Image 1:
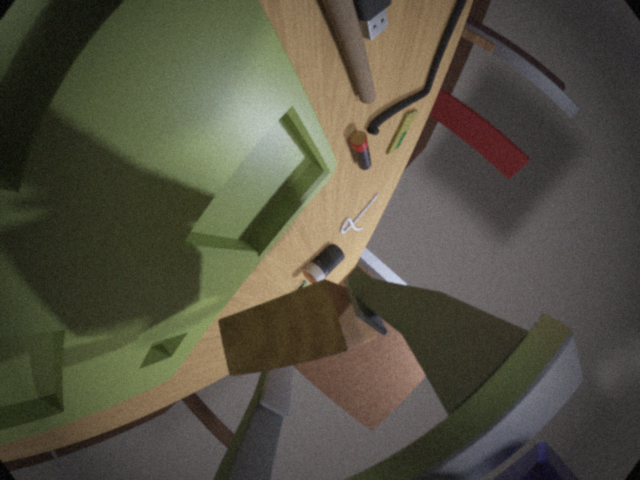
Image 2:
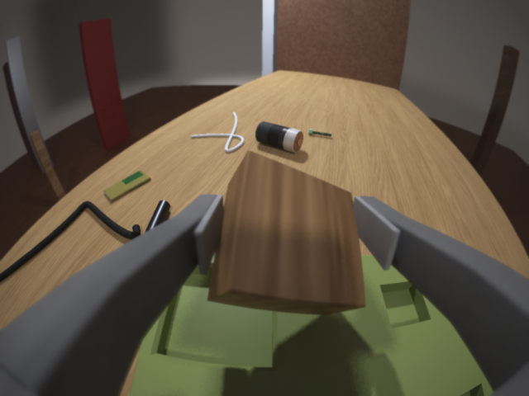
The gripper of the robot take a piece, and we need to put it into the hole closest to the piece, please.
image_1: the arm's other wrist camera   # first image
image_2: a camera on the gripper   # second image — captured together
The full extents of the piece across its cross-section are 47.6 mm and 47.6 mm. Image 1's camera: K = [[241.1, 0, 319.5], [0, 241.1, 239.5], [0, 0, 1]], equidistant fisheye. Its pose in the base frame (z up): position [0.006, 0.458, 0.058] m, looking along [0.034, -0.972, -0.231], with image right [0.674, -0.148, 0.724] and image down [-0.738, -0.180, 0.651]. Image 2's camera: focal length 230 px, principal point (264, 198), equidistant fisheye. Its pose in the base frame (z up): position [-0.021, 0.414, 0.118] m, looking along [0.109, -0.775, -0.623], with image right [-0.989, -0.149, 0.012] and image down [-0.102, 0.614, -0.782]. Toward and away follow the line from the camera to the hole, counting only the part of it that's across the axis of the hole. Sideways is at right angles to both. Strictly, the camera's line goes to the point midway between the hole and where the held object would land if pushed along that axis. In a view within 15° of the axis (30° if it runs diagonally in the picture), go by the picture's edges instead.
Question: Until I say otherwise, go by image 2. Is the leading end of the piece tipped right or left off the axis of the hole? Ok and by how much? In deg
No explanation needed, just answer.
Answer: left, 22°
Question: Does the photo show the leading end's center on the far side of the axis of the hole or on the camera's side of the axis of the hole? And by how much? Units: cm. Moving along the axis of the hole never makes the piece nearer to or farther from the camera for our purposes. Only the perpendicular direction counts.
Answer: far side, 0.7 cm
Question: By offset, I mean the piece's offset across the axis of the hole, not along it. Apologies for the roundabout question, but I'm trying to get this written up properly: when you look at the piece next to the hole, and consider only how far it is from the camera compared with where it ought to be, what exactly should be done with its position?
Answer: Move it closer to the camera
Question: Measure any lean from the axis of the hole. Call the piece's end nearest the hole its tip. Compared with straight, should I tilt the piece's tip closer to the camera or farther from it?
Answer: Closer to the camera.
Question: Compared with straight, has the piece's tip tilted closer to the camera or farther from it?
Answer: Farther from the camera.
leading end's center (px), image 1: (297, 306)
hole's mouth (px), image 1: (269, 201)
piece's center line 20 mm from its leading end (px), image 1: (309, 351)
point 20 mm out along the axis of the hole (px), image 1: (304, 234)
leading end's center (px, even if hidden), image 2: (275, 251)
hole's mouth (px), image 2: (217, 310)
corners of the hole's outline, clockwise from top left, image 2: (179, 262), (273, 268), (272, 366), (154, 352)
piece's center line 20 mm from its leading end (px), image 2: (304, 232)
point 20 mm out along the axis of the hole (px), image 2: (210, 291)
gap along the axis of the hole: 3.4 cm
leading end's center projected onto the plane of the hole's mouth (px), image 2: (272, 292)
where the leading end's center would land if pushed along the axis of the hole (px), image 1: (244, 252)
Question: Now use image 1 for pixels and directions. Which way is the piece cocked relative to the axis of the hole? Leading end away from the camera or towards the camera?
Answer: away
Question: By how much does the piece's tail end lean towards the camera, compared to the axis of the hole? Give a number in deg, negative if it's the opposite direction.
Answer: 10
